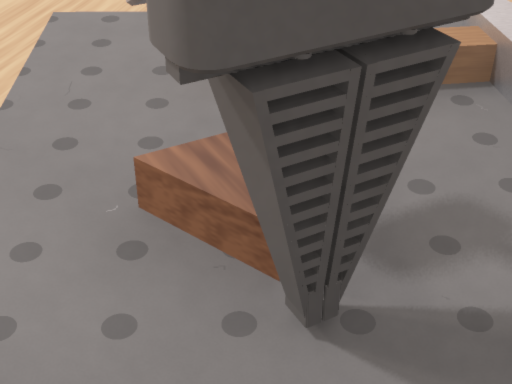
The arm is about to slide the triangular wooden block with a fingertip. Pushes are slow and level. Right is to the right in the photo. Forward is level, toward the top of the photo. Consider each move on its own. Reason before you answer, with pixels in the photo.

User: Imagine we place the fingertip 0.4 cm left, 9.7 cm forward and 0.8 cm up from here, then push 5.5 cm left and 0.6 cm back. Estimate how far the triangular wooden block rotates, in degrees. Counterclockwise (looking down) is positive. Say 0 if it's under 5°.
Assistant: Center of mass: (222, 191)
Path: (291, 149) to (170, 156)
Looking along the push, its line passes 3.2 cm right of the center of mass.
Pushing on the right turns it counterclockwise.
Answer: 59

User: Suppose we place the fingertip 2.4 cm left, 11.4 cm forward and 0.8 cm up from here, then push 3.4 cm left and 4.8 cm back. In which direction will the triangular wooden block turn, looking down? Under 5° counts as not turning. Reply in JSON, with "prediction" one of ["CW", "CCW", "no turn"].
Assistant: Center of mass: (222, 191)
Path: (247, 132) to (167, 187)
Looking along the push, its line passes 2.2 cm right of the center of mass.
Pushing on the right turns it counterclockwise.
Answer: {"prediction": "CCW"}
